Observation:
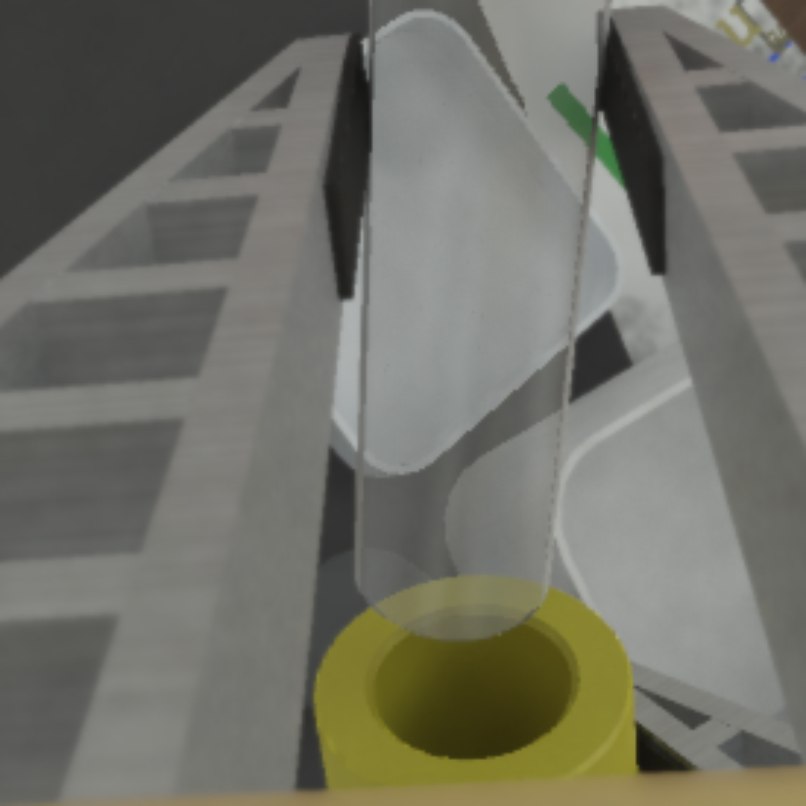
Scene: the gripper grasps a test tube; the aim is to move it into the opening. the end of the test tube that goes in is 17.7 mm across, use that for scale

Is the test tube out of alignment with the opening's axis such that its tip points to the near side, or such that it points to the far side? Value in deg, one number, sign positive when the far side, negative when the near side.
+1
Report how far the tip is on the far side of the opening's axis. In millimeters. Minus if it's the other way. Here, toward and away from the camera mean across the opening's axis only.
+3
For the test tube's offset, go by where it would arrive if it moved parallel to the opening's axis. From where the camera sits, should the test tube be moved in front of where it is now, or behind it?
in front
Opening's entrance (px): (471, 676)
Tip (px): (450, 579)
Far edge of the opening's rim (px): (463, 610)
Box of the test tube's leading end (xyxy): [364, 524, 538, 640]
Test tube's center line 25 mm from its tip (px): (466, 343)
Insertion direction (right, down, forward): [0.11, 0.89, 0.44]
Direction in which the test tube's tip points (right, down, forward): [-0.03, 0.89, 0.45]
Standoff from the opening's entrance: 9 mm
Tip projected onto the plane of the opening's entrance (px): (458, 652)
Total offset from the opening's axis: 3 mm
